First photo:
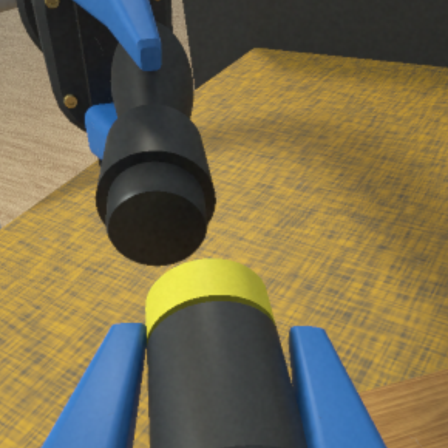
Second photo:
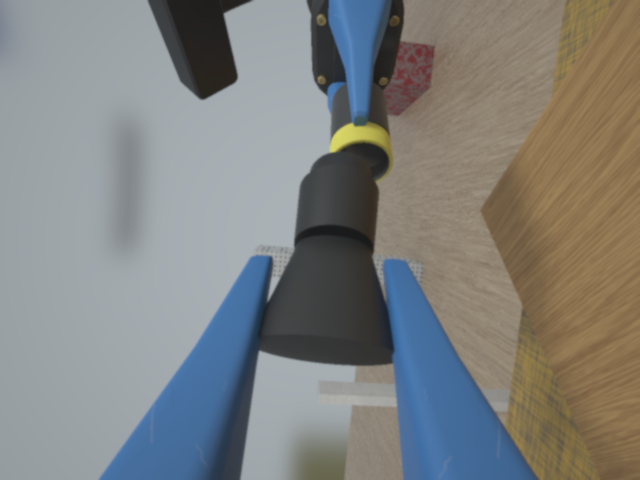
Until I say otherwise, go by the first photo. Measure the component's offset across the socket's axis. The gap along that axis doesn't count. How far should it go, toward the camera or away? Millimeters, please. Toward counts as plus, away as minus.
-9.5 mm

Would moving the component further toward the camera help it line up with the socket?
No

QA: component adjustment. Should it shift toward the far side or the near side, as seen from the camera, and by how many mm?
Far side, 9.5 mm

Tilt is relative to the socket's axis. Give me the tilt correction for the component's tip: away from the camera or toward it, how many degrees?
Toward the camera, 3.7°

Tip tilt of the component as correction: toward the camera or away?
As correction, the tip should be tilted 3.7° toward the camera.

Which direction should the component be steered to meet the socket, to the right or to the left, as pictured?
It should be steered to the right.

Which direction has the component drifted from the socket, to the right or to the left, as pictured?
It has drifted to the left.

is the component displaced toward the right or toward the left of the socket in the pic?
toward the left
